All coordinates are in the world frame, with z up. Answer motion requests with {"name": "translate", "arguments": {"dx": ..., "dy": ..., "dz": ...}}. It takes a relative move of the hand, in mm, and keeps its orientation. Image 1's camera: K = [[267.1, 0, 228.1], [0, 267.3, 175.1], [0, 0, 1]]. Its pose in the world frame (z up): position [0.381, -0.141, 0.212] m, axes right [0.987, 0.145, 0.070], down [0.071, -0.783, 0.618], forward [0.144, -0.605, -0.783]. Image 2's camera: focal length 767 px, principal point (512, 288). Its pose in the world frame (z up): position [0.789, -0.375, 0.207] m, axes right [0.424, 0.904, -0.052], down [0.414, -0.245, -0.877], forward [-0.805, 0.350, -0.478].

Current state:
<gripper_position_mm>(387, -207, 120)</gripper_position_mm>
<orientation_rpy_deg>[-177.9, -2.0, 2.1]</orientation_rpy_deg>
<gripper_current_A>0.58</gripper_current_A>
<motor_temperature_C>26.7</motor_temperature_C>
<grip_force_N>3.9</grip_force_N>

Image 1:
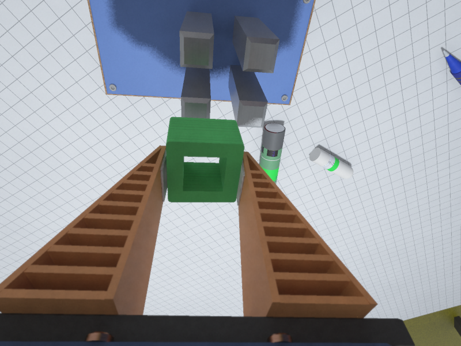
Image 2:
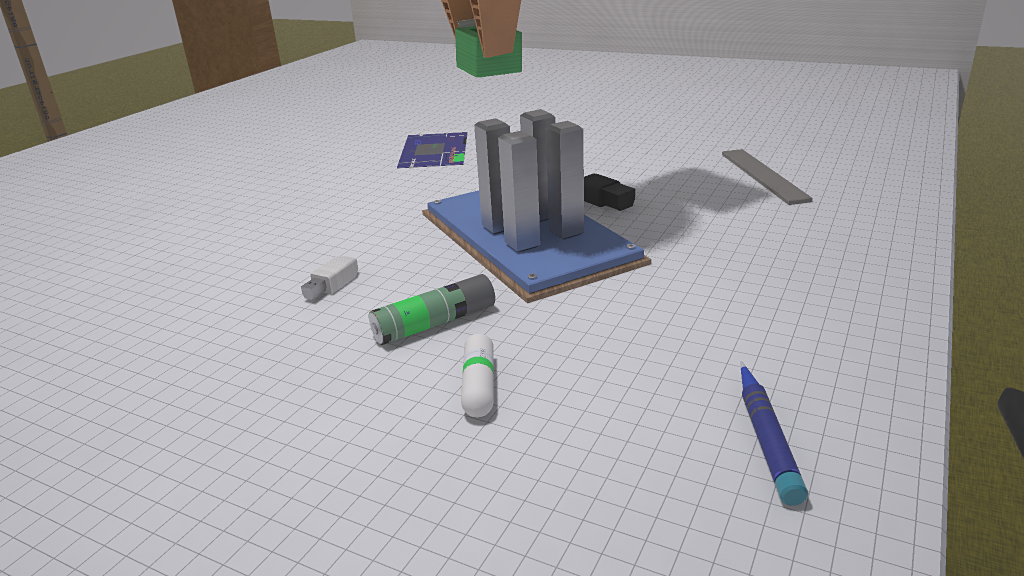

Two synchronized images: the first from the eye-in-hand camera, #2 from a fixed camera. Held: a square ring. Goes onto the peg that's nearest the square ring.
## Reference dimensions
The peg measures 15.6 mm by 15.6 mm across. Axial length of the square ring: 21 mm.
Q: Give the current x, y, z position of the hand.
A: (387, -207, 120)

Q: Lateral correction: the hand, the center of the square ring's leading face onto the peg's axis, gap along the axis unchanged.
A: {"name": "translate", "arguments": {"dx": -4, "dy": 1, "dz": 0}}

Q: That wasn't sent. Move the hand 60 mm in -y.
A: {"name": "translate", "arguments": {"dx": 0, "dy": -60, "dz": 0}}
